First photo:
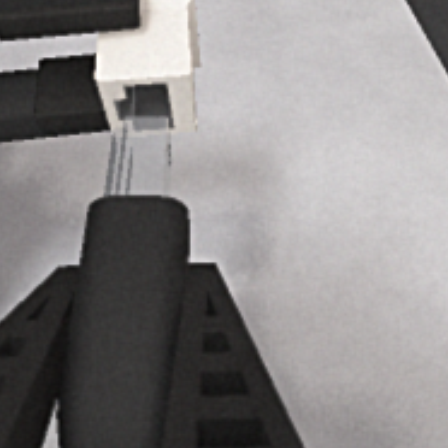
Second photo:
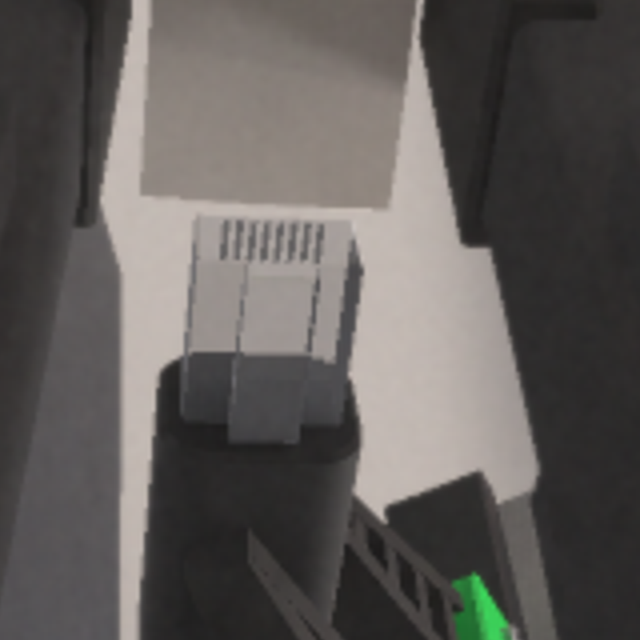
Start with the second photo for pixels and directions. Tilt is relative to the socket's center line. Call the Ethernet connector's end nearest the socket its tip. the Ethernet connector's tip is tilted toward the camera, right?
no
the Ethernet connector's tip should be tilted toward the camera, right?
yes
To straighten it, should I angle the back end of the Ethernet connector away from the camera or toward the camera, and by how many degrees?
Away from the camera, 5 degrees
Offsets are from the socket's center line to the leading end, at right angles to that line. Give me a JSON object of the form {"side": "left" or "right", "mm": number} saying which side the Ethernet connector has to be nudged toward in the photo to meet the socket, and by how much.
{"side": "left", "mm": 1.6}
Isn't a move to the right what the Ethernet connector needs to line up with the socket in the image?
No
